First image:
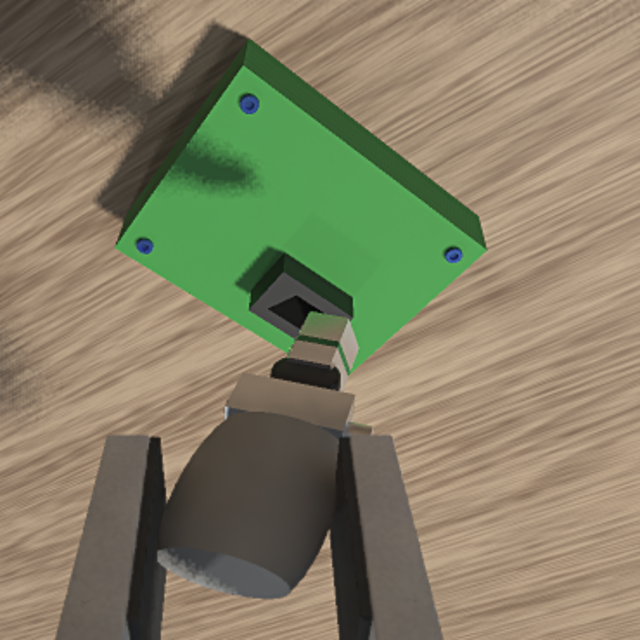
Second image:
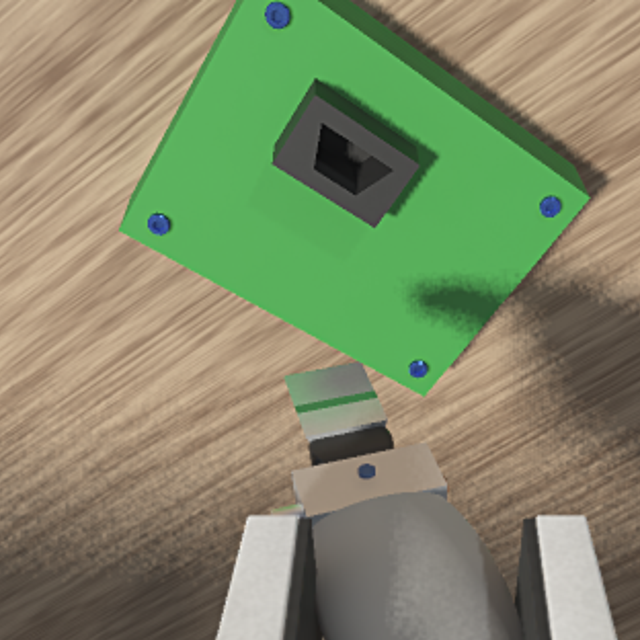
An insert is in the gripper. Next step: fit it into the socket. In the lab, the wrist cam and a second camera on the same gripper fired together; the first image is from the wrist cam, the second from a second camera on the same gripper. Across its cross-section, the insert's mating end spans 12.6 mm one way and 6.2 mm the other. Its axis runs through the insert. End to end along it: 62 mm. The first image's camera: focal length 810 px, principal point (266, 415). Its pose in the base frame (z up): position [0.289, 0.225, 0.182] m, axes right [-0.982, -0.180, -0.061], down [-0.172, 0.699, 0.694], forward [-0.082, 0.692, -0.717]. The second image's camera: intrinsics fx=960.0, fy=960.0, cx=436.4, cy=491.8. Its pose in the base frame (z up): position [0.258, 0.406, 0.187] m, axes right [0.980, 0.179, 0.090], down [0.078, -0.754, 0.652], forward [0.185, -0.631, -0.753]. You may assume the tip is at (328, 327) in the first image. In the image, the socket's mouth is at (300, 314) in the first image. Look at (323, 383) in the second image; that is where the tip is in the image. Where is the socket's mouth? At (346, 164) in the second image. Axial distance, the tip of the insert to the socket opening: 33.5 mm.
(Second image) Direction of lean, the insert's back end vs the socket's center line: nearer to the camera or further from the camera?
further
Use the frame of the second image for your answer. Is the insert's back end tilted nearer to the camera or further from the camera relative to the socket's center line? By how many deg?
3° further
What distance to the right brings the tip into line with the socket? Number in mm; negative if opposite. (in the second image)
4.6
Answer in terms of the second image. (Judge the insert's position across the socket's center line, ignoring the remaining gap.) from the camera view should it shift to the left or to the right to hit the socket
to the right
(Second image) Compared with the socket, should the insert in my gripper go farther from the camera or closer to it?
It should go closer to the camera.
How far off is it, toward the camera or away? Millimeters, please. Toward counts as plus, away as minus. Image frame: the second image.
-22.4 mm
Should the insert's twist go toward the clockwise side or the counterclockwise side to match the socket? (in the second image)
clockwise
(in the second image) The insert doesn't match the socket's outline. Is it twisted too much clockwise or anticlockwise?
anticlockwise
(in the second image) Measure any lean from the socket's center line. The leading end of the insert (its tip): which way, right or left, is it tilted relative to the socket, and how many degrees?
Left, 14°
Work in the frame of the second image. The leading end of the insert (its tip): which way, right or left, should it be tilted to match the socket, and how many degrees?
Right, 14°
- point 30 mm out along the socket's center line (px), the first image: (296, 398)
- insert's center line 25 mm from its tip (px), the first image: (293, 407)
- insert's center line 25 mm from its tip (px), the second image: (365, 485)
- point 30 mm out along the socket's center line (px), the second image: (350, 244)
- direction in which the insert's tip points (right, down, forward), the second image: [-0.32, -0.66, 0.68]
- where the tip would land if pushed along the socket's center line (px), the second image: (323, 282)
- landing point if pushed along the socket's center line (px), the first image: (329, 234)
